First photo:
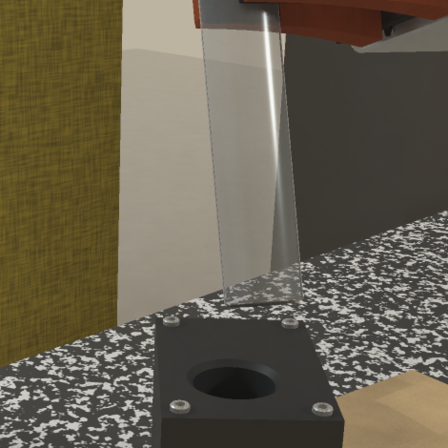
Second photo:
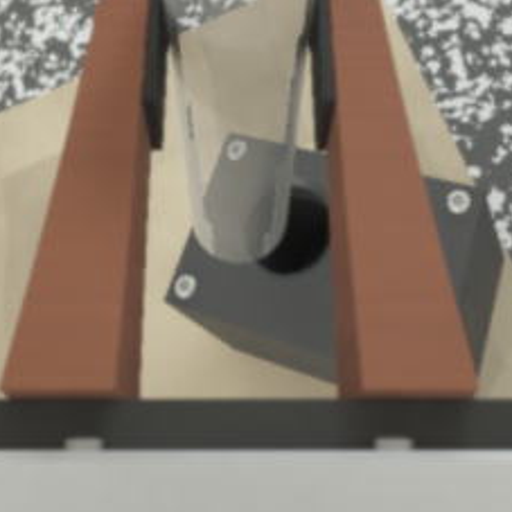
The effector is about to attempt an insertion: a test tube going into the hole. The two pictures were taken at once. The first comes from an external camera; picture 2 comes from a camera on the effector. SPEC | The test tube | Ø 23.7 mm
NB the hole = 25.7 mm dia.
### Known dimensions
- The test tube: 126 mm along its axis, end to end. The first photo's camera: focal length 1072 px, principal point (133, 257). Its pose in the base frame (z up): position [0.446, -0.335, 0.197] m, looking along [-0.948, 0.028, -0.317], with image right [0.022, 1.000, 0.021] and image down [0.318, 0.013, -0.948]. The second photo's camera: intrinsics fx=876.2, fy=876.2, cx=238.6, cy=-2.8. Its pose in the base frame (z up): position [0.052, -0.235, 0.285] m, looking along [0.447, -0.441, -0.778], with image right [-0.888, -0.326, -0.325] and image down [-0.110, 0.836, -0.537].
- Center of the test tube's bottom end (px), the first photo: (263, 303)
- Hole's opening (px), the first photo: (234, 378)
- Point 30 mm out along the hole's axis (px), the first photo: (239, 287)
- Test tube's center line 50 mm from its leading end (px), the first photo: (249, 138)
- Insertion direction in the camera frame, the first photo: [-0.02, 0.95, 0.32]
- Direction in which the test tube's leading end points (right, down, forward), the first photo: [0.09, 1.00, 0.01]
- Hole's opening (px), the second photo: (285, 226)
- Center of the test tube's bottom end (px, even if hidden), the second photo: (239, 217)
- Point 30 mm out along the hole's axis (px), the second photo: (251, 186)
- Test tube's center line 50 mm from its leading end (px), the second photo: (239, 133)
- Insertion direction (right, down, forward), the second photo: [0.33, 0.54, 0.78]
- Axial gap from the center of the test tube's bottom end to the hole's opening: 25.8 mm
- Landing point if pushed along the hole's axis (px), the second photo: (269, 249)
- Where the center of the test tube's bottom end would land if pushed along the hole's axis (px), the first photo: (258, 382)

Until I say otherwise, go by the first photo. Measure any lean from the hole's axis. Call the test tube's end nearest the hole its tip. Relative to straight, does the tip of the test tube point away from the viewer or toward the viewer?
toward

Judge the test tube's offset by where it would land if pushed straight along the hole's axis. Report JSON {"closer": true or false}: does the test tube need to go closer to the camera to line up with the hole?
{"closer": false}

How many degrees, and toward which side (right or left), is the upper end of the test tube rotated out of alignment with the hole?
8° to the left

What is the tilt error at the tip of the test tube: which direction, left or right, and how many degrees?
Right, 8°
